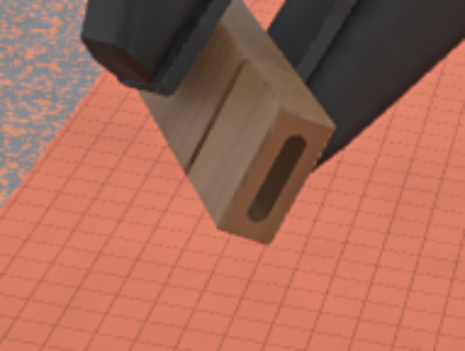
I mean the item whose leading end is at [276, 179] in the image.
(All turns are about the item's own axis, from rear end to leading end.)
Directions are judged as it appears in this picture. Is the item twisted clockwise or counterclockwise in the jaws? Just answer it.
Counterclockwise
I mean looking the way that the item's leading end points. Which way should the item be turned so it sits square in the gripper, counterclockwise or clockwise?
Counterclockwise
